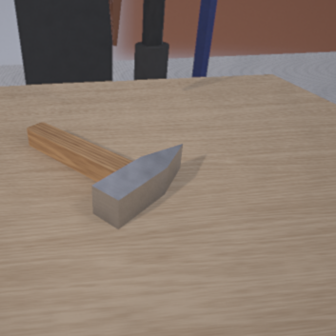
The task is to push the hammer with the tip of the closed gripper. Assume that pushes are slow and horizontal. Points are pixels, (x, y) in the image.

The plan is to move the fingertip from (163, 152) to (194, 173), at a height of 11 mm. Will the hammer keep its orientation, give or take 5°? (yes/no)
no

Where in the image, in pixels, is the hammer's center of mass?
(134, 180)
